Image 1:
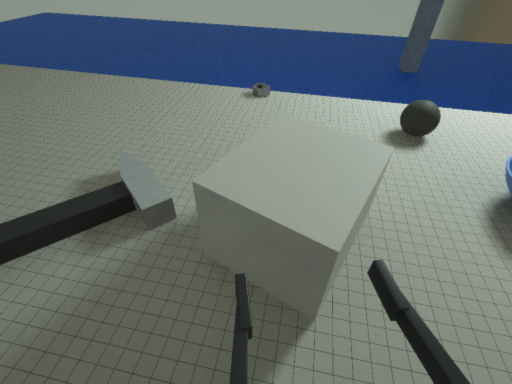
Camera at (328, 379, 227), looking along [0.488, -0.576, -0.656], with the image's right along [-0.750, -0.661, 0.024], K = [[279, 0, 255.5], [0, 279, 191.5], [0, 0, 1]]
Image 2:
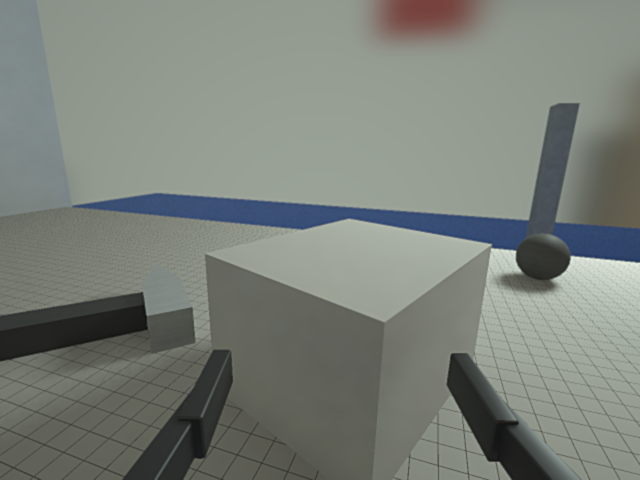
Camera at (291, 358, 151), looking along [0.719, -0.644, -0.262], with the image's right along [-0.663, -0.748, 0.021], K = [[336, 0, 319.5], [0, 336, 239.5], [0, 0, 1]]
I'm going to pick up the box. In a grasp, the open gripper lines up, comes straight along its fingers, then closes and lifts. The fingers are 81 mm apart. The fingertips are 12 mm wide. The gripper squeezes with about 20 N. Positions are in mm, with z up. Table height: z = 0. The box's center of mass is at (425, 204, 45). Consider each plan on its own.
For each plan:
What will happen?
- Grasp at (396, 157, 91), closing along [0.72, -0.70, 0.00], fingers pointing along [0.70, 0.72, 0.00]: It slips out as the fingers close.
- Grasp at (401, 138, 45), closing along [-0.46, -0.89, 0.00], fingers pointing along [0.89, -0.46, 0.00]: A finger hits the box on the way in.
